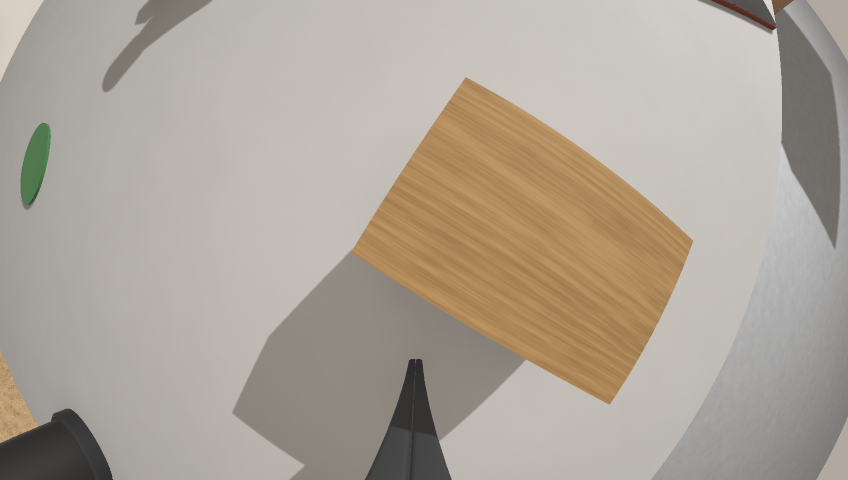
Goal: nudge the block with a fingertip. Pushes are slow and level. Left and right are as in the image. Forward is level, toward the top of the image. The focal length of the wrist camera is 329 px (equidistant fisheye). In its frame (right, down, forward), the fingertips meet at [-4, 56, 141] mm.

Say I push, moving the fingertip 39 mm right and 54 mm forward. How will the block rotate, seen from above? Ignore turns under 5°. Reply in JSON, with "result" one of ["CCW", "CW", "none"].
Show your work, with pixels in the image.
The push goes from [415, 363] to [504, 244].
In the image, it goes mostly up.
The center of mass is at [517, 249]. Projected to the push's height, it's at [500, 250].
The push's line passes through the center of mass.
Pushing up, through the center of mass, slides it with almost no turn.
Answer: {"result": "none"}
